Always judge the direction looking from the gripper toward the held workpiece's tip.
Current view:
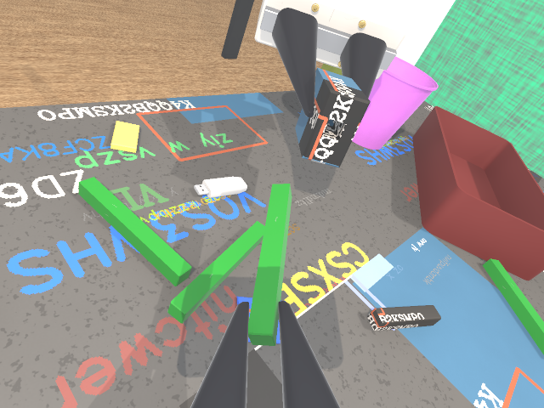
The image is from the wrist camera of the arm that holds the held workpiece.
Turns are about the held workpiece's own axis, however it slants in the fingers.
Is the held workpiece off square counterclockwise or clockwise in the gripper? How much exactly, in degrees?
counterclockwise, 9°

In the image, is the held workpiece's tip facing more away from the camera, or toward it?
away
